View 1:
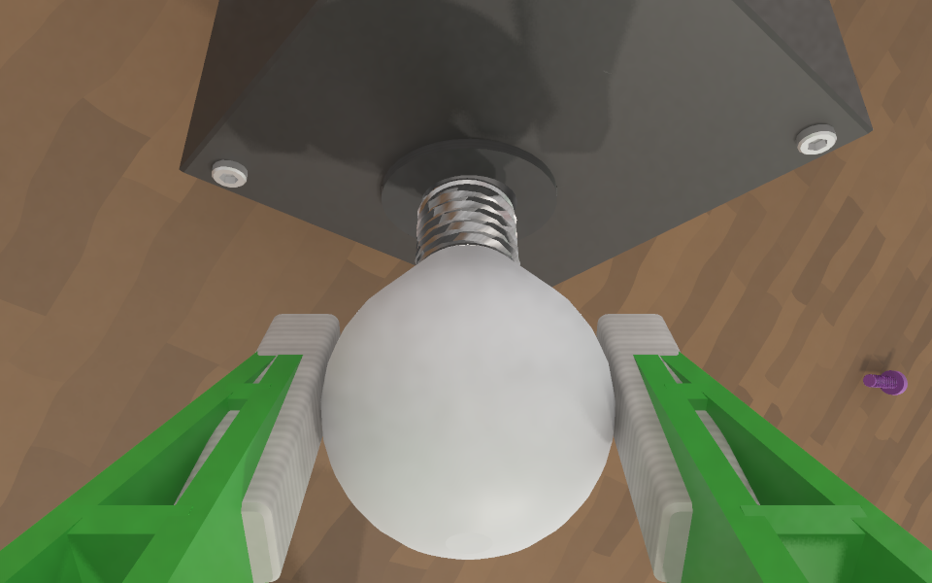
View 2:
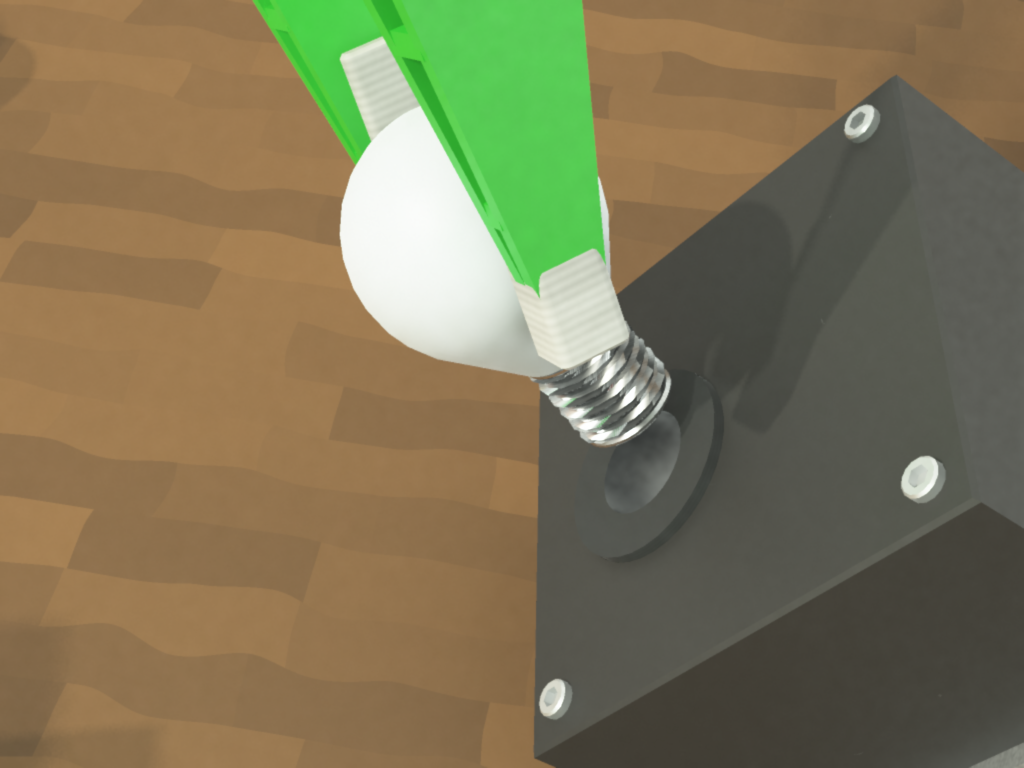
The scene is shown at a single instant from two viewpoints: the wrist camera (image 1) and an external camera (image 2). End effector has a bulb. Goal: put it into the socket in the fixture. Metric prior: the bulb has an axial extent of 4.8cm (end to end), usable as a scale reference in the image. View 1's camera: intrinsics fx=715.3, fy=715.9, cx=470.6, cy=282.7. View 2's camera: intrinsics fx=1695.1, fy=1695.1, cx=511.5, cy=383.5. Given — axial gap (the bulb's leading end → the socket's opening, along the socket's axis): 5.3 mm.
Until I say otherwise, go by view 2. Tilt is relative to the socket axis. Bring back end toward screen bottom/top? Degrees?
Toward screen bottom, 17°
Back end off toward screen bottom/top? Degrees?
Toward screen top, 17°
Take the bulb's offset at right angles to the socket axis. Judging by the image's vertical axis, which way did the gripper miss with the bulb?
Up
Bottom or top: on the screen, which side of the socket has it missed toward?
top
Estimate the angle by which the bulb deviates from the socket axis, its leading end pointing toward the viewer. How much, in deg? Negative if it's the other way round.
-1
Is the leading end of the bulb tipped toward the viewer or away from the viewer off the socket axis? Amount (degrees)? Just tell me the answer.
1 degree away
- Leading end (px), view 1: (466, 214)
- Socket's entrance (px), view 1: (469, 204)
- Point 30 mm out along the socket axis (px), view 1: (469, 394)
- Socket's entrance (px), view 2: (641, 461)
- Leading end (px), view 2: (629, 408)
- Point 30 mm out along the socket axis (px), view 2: (456, 359)
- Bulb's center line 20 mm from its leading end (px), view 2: (536, 301)
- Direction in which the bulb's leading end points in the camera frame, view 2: [0.60, 0.66, 0.46]
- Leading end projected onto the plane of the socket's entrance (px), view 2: (660, 426)
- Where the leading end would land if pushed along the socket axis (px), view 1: (466, 183)
